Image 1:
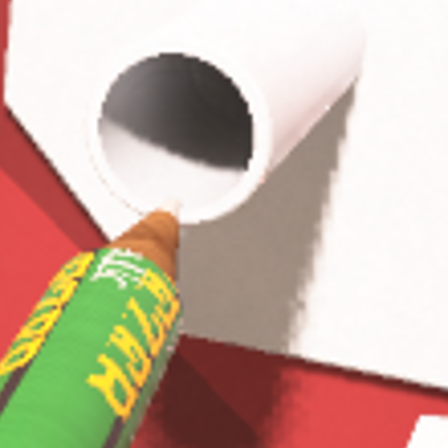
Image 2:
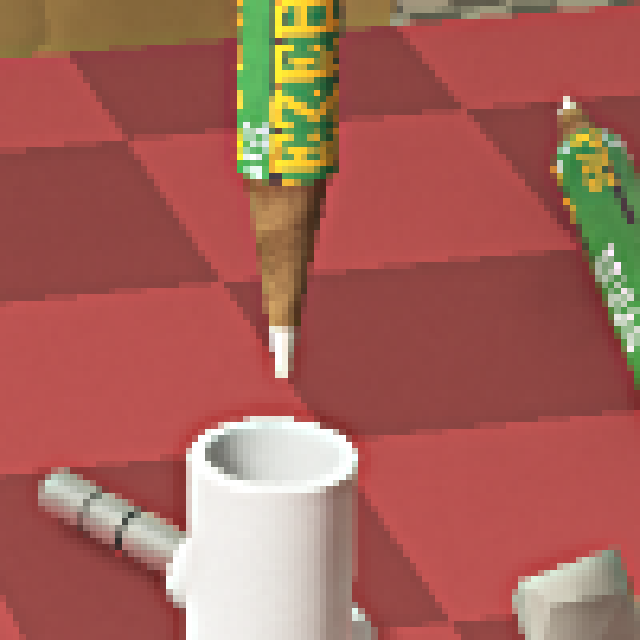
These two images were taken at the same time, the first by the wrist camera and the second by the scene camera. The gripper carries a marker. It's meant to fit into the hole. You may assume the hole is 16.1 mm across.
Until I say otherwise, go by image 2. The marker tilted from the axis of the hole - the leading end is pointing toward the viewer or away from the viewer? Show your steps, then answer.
If it were straight, the marker would be seen about 65° from end-on
It's seen about 72° from end-on
Its tail end leans 72 - 65 = 7° away from the viewer, so its leading end points toward the viewer
=> Toward

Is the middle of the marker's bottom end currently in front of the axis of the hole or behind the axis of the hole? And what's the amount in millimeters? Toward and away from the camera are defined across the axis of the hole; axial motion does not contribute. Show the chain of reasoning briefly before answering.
Image 2: leading end at (283, 377), hole at (273, 453)
Image 1: leading end at (174, 202), hole at (175, 132)
Let g be the gap along the axis, d the offset away from image 2's camera, and s the offset to the right in image 2
s ≈ 0.9 mm
In image 2 it looks 8.9 mm out along the axis: 0.9 g + 0.44 d = 8.9
In image 1 it looks 5.1 mm across the axis (down is positive): 0.98 d - 0.21 s = 5.1
Solving: g = 7.3 mm, d = 5.4 mm
=> Behind, 5.4 mm

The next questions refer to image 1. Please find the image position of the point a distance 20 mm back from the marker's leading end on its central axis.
(128, 287)

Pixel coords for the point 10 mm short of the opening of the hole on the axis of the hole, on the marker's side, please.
(147, 155)

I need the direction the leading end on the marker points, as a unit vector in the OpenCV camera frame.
[0.25, -0.44, 0.86]

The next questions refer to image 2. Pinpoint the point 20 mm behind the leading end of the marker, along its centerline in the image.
(286, 211)

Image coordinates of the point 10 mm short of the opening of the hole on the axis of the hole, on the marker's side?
(275, 375)

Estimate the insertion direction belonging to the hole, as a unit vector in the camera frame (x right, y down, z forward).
[0.00, 0.92, 0.39]

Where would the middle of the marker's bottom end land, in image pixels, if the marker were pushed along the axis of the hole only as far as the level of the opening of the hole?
(281, 433)

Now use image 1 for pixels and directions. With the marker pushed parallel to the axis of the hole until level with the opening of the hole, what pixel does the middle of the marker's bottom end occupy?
(193, 183)
